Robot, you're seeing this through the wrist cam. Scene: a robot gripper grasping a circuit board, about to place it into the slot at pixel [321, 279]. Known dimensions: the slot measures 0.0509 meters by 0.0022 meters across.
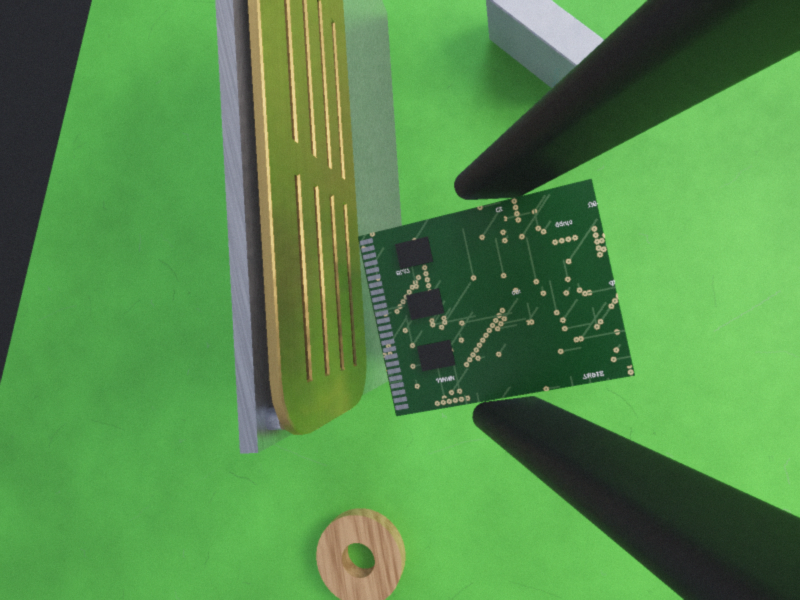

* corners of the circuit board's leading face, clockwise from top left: (357, 238), (359, 239), (396, 413), (395, 414)
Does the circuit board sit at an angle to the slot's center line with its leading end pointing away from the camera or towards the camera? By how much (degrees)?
towards, 1 deg
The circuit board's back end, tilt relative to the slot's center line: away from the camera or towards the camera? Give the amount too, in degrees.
away, 1 deg
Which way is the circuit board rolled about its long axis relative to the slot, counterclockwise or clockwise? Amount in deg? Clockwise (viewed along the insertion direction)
counterclockwise, 3 deg
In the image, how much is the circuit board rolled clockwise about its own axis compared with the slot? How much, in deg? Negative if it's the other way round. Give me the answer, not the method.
-3
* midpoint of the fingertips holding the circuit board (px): (498, 299)
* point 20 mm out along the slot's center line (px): (393, 272)
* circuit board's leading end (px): (377, 326)
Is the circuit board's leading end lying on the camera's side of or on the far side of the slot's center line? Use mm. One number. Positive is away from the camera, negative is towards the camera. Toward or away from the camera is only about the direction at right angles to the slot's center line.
5.1
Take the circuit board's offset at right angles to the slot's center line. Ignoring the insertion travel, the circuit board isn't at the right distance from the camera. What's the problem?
It's too far from the camera.
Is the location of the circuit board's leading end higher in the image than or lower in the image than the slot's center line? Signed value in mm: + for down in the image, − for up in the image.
13.9
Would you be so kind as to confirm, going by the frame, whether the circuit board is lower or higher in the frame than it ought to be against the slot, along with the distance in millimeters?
Lower, 13.9 mm
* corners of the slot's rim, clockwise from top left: (314, 185), (317, 187), (328, 373), (325, 374)
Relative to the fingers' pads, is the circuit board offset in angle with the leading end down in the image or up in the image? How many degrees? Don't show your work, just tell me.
down, 8 deg
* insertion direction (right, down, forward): [-0.97, 0.08, 0.21]
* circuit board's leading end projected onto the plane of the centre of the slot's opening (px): (332, 329)
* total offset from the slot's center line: 14.8 mm
